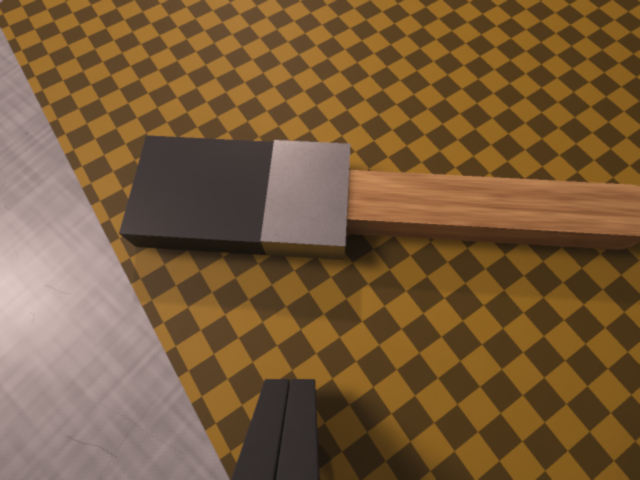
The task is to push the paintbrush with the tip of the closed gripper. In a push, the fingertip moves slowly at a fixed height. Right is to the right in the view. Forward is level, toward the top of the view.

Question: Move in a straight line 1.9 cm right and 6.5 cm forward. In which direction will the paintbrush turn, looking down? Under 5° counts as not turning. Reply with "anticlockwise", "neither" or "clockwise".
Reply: neither

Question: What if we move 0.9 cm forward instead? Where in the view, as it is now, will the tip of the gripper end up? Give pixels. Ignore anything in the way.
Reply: [291, 369]

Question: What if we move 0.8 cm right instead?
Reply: [318, 402]

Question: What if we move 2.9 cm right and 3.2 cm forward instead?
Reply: [389, 289]
